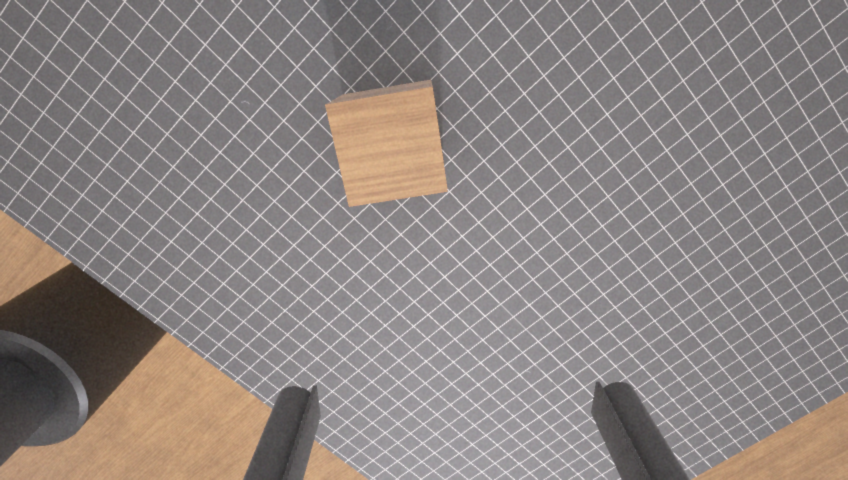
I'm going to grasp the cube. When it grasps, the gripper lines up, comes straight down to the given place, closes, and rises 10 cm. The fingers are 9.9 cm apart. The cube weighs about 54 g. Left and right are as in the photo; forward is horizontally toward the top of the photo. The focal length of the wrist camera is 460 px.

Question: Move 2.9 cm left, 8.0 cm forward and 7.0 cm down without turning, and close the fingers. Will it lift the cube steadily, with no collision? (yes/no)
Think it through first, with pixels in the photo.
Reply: Open fingertips: (270, 141) and (498, 137)
Their height above the table: 3.9 cm
Way in: clear.
The fingers overlap it by 0.6 cm from their tips.
Width at the pads: 4.6 cm
Once gripped, the pads press on it about 10° from head-on.
Weight: about 54 g
Center of mass: (391, 140), 0.4 cm horizontally from the middle of where it's gripped
The pads can hold that.
Answer: yes
